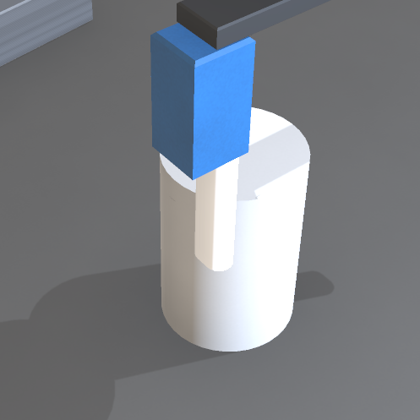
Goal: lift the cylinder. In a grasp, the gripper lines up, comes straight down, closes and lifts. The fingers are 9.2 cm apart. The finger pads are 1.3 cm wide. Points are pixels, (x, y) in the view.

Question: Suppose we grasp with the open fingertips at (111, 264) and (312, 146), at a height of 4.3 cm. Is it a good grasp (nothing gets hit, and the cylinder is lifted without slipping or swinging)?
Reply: Yes.
